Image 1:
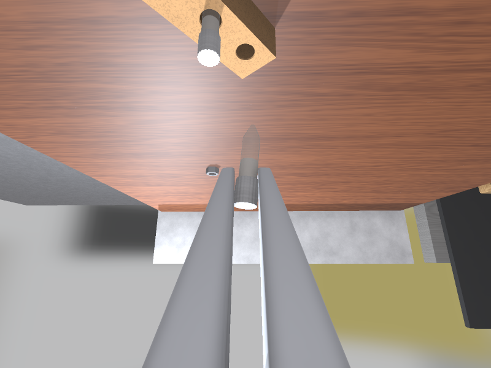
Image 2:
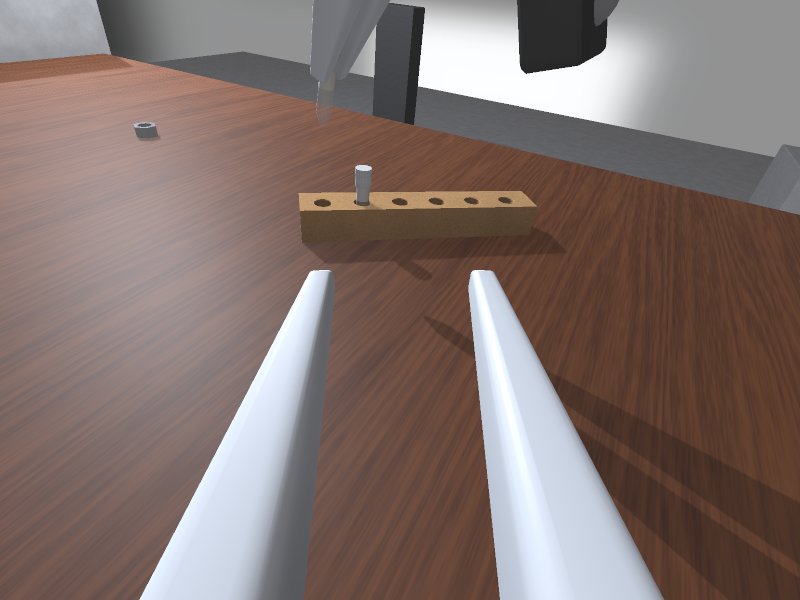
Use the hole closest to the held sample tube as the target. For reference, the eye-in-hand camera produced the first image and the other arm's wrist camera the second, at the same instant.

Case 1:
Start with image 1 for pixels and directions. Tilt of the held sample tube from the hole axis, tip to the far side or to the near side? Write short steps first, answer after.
If it were straight, the held sample tube would be seen about 60° from end-on
It's seen about 54° from end-on
Its back end leans 60 - 54 = 6° to the near side, so its tip points to the far side
So: far side
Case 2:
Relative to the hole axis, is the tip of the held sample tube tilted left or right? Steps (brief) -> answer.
Tip at (252, 125)
30 mm back along its center line: (247, 176)
If it were straight, that would be at (253, 179)
The difference has a component of 5.5 px left
At about 2.03 px/mm, that's 5.5 / 2.03 = 2.7 mm
Its back end leans asin(2.7 / 30) = 5° that way, so its tip points right
So: right
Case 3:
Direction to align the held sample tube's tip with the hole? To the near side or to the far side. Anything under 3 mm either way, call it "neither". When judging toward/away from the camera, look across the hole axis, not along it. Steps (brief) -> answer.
Image 1: tip at (252, 125), hole at (245, 52)
Image 2: tip at (322, 126), hole at (323, 202)
Let g be the gap along the axis, d the offset away from image 1's camera, and s the offset to the right in image 1
s ≈ 4.1 mm
In image 1 it looks 34.5 mm out along the axis: 0.7 g + 0.71 d - 0.01 s = 34.5
In image 2 it looks 0.7 mm across the axis (right is positive): -0.8 d - 0.6 s = 0.7
Solving: g = 53.4 mm, d = -3.9 mm
So: far side
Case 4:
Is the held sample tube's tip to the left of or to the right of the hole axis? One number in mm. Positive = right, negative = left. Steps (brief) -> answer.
Tip at (252, 125), hole at (245, 52)
Gap along the axis ≈ 53.3 mm
Pushed straight in, it lands at (252, 46)
Its miss has a component of 6.7 px right
Scale that way ≈ 1.65 px/mm
Offset = 6.7 / 1.65 = 4.1 mm
So: +4.1
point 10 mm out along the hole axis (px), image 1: (245, 65)
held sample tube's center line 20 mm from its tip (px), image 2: (325, 91)
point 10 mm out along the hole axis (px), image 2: (322, 189)
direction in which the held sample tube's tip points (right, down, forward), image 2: [-0.21, 0.80, 0.56]
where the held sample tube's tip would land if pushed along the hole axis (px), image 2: (324, 206)
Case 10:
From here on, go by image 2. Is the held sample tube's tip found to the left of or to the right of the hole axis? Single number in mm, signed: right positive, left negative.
+0.7
